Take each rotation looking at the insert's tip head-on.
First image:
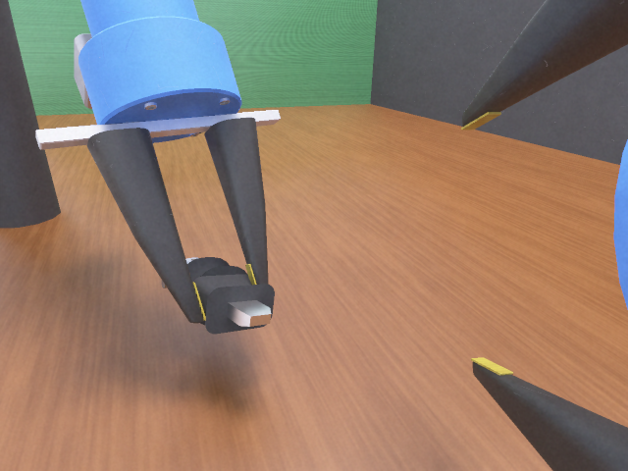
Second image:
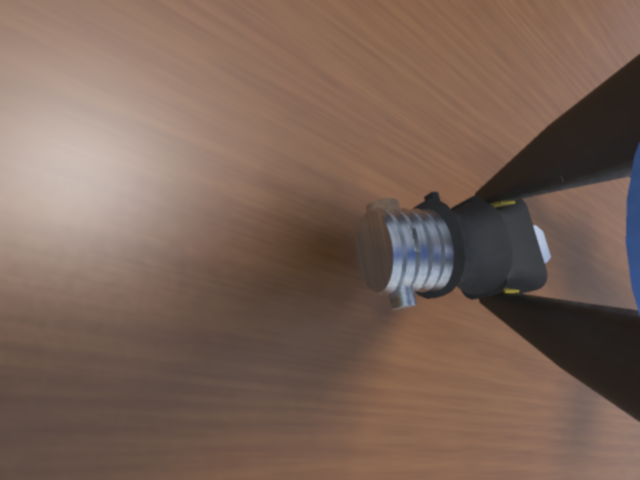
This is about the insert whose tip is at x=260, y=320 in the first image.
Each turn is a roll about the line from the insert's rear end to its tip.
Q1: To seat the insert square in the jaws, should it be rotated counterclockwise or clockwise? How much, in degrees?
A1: Counterclockwise, 16°
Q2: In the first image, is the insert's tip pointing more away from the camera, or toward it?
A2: Toward
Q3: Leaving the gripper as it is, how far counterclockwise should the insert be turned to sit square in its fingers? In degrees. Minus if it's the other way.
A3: 16
